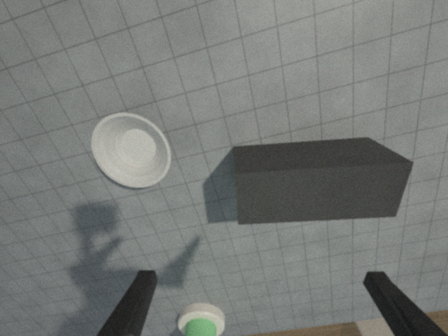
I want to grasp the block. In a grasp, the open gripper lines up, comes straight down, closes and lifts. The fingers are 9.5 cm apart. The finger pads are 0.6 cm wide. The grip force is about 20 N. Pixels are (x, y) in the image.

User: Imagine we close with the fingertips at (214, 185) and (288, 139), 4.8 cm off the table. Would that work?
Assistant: No.
